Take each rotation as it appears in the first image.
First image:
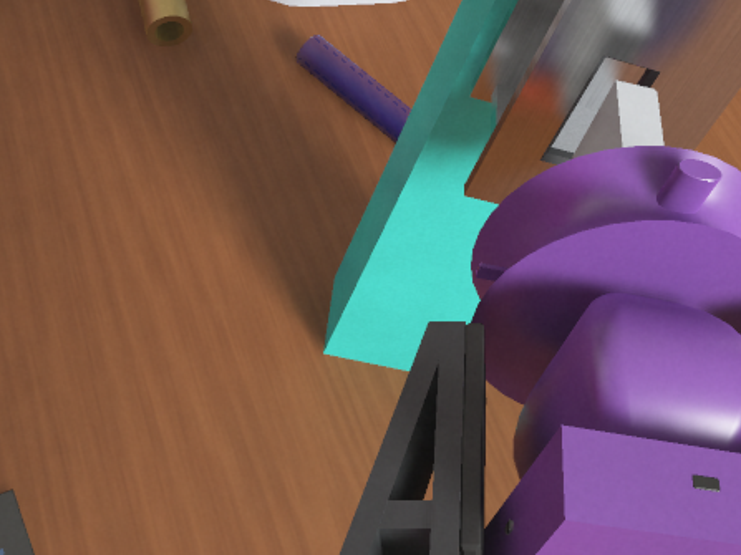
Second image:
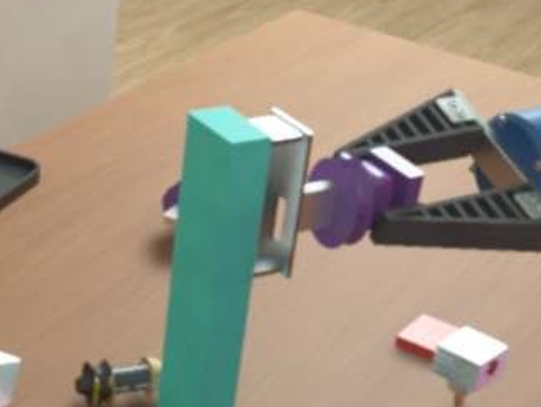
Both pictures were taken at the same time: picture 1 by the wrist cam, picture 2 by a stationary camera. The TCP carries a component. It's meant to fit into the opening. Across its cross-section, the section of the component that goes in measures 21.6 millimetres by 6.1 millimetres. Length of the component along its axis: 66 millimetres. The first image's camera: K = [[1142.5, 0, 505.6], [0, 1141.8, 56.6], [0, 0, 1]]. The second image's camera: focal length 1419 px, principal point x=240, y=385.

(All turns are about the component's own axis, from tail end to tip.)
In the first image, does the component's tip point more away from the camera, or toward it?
away
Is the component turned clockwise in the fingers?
yes
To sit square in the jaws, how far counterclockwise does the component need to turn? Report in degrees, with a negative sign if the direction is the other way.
+18
